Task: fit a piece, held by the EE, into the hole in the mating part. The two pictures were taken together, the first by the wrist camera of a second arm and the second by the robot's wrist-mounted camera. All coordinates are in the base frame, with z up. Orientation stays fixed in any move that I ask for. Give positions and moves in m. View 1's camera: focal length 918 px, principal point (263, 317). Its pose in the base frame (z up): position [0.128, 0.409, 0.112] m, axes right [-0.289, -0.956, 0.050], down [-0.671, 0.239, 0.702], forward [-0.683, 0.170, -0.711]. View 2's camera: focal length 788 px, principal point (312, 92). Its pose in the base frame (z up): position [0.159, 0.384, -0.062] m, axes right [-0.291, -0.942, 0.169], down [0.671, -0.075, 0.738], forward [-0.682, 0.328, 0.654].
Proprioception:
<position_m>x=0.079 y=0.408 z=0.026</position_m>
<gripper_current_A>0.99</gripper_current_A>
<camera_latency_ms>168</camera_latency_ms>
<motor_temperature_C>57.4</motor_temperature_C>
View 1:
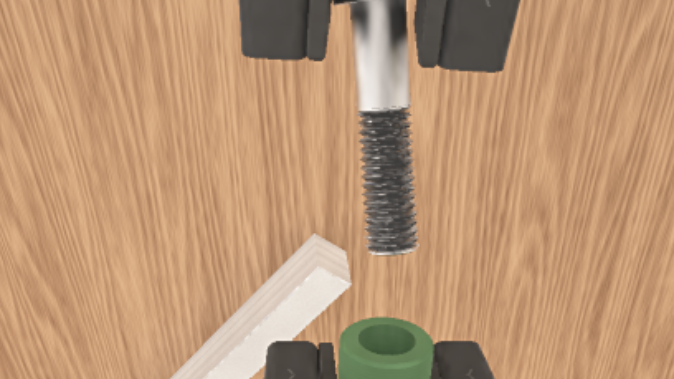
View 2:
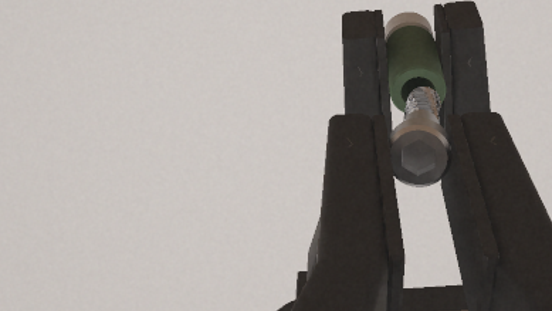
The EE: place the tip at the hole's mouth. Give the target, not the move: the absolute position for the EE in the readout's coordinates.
x=0.071 y=0.411 z=0.031

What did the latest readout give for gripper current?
0.99 A
